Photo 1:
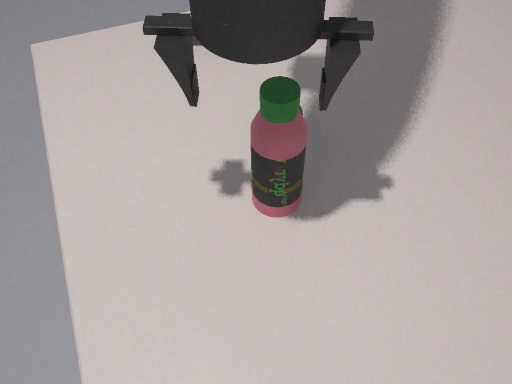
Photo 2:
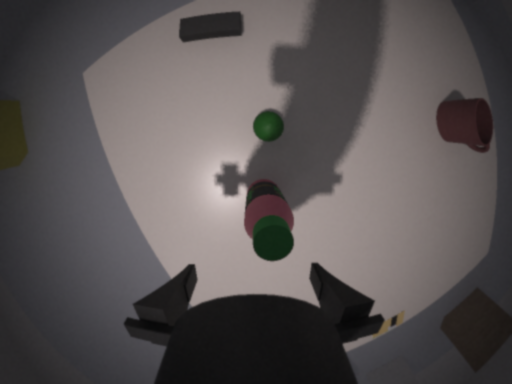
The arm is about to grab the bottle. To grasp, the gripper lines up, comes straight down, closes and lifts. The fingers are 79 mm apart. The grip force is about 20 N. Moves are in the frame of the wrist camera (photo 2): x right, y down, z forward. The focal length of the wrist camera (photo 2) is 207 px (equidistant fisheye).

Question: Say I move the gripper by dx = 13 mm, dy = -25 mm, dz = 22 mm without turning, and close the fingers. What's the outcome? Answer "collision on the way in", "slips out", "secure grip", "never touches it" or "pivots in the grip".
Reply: secure grip

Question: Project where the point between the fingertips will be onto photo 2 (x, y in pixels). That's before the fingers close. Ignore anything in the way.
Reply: [270, 231]
